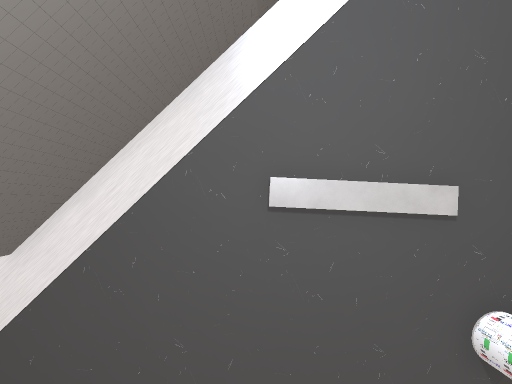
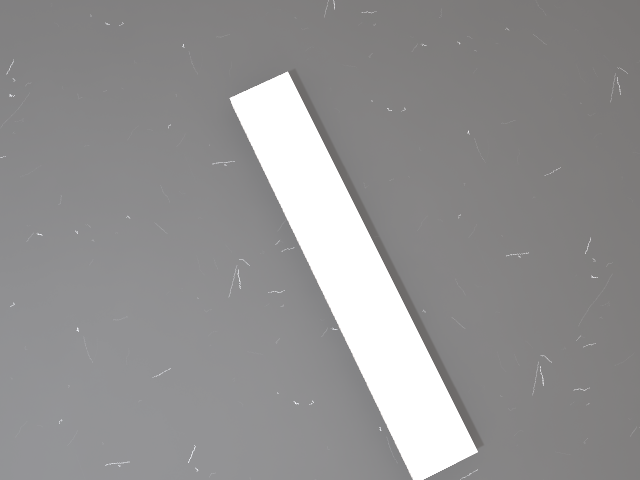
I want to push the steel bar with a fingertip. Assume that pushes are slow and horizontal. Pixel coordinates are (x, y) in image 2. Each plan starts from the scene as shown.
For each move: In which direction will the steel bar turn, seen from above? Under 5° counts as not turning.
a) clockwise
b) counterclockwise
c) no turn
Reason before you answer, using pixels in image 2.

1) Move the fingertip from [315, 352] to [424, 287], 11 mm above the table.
Center of mass: [348, 269]
Looking along the push, its line passes 33 mm right of the center of mass.
Pushing on the right turns it counterclockwise.
Answer: b

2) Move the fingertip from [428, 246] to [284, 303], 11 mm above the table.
Center of mass: [348, 269]
Looking along the push, its line passes 5 mm left of the center of mass.
Pushing on the left turns it clockwise.
Answer: a

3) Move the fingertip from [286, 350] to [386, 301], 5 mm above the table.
Center of mass: [348, 269]
Looking along the push, its line passes 28 mm right of the center of mass.
Pushing on the right turns it counterclockwise.
Answer: b

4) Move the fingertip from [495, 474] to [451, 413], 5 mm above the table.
Center of mass: [348, 269]
The line of the push goes through the center of mass.
That leaves almost no lever to turn it.
Answer: c
